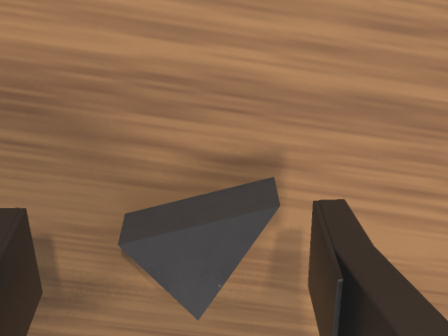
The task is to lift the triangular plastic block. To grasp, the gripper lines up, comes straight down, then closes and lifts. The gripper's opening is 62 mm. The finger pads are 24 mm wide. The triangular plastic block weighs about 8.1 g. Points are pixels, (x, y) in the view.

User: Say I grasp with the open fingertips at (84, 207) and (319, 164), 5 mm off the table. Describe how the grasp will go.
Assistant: It's held firmly, and lifts cleanly.
